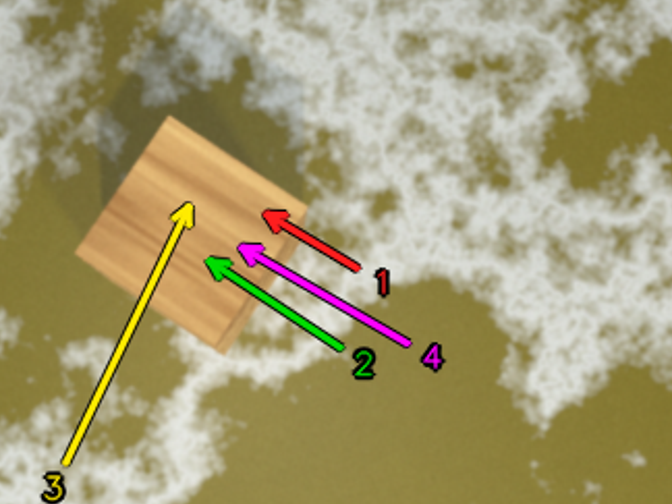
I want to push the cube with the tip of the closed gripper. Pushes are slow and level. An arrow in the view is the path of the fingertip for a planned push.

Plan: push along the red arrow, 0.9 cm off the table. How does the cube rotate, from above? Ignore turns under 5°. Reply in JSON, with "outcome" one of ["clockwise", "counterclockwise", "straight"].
{"outcome": "counterclockwise"}
